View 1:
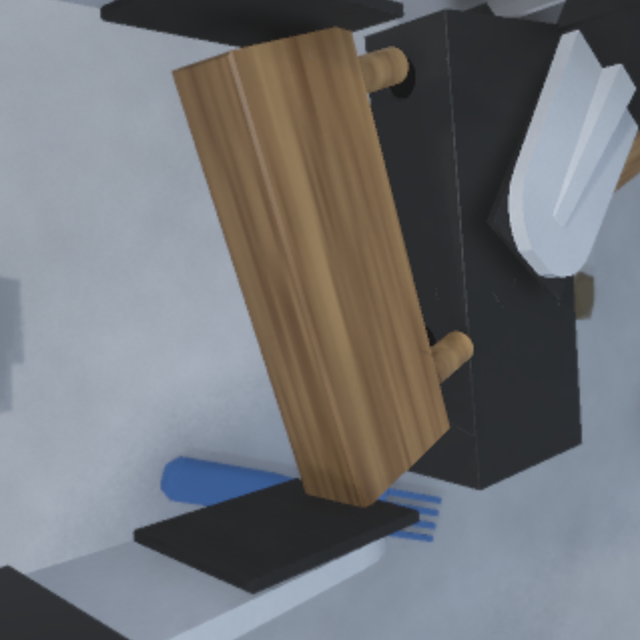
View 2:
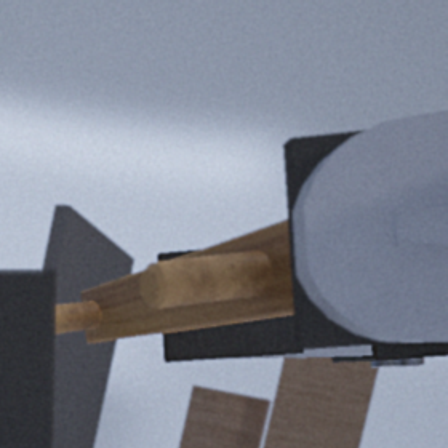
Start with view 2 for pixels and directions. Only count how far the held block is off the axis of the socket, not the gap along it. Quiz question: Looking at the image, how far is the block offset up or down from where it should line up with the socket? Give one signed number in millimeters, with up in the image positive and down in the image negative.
+10 mm
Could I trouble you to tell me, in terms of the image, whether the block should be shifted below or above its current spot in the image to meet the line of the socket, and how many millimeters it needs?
Below, 10 mm
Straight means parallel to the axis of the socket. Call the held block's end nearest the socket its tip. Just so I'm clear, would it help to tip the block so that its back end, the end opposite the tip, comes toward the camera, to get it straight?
Yes
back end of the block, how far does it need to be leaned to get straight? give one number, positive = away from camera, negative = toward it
-15°
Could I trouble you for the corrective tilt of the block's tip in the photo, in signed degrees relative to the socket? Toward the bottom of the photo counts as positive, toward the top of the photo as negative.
-8°
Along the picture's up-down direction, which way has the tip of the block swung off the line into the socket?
Downward
